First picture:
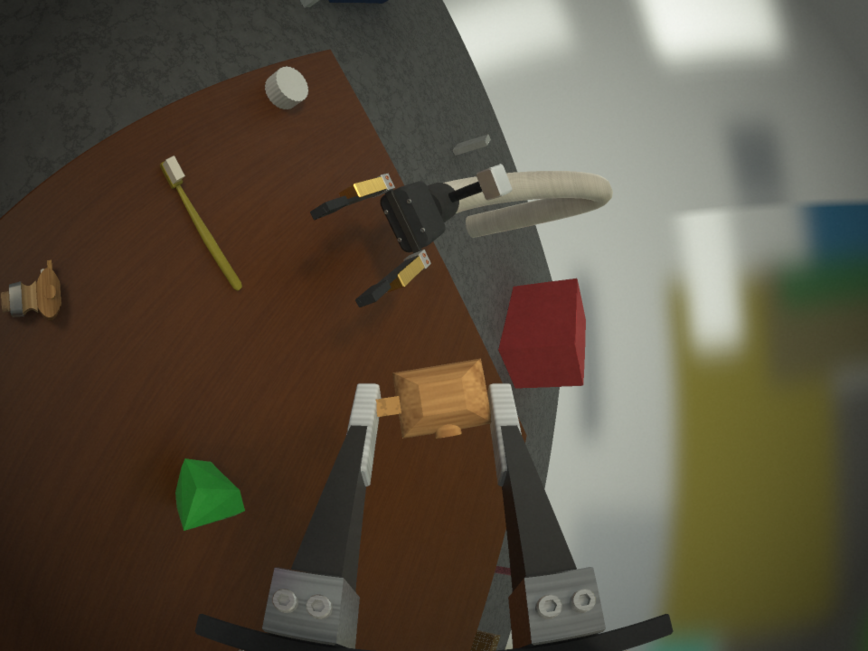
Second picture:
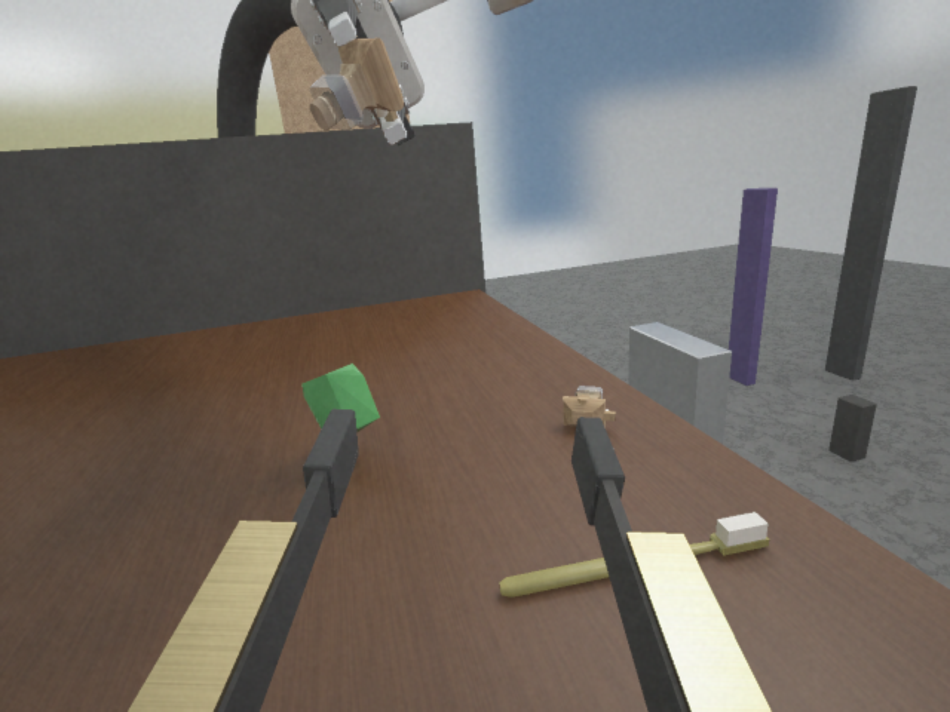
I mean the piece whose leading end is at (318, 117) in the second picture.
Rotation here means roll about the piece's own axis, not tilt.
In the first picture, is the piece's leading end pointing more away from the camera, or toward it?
away
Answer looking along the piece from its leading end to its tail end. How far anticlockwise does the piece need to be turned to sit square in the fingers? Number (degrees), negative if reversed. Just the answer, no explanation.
9
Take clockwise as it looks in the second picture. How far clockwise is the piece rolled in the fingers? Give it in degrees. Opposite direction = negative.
9
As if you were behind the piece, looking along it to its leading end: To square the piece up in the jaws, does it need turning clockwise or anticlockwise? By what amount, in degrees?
9° clockwise
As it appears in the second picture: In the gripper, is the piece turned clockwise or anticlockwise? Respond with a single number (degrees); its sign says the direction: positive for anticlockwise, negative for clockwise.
-9
